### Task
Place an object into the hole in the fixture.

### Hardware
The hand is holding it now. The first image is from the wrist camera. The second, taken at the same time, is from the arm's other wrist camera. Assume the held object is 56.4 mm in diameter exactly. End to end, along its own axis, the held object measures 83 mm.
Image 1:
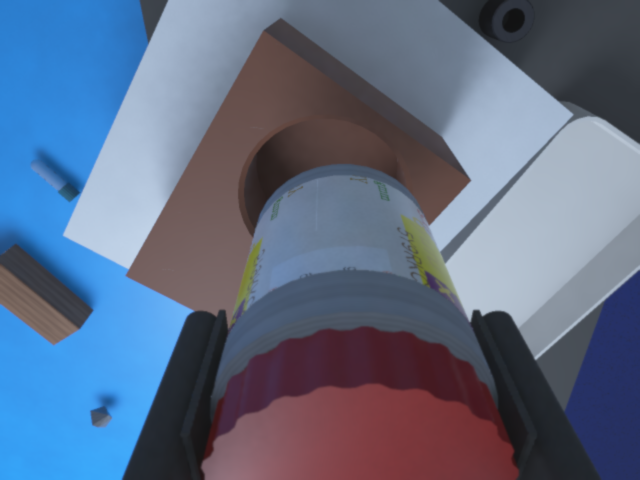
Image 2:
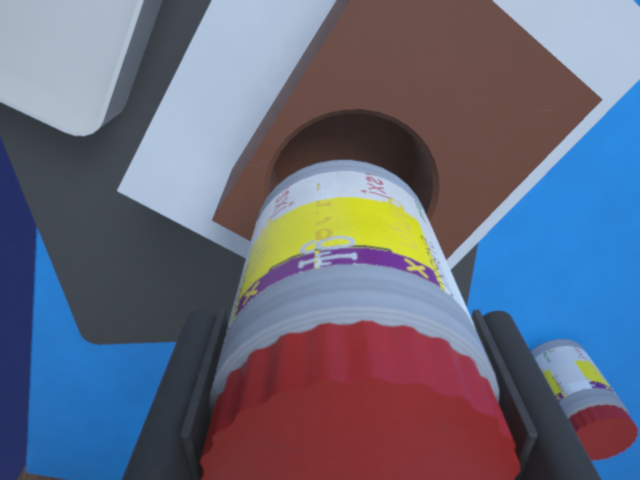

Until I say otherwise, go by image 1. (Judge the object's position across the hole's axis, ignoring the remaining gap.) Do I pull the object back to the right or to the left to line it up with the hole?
left
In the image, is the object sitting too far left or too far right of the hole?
Right
